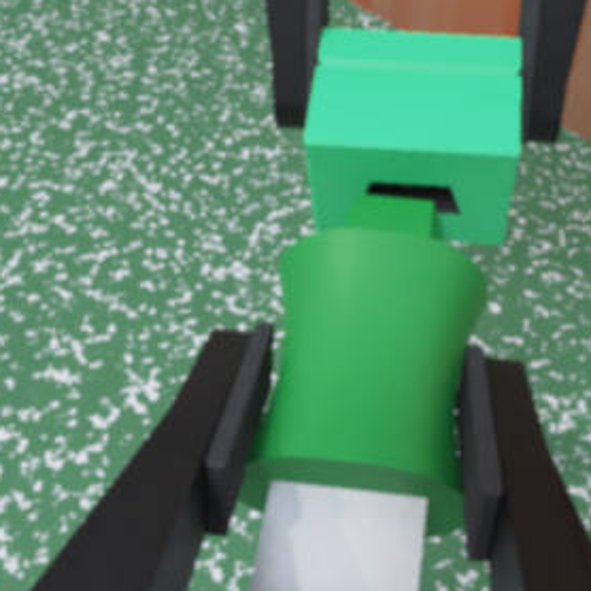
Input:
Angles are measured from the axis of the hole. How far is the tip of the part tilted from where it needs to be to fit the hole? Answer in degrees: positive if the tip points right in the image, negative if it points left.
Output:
+2°
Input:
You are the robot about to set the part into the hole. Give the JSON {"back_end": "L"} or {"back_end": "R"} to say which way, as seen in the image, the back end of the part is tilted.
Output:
{"back_end": "L"}
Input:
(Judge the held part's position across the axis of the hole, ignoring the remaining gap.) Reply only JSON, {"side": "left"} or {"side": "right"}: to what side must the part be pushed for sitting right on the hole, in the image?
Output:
{"side": "right"}
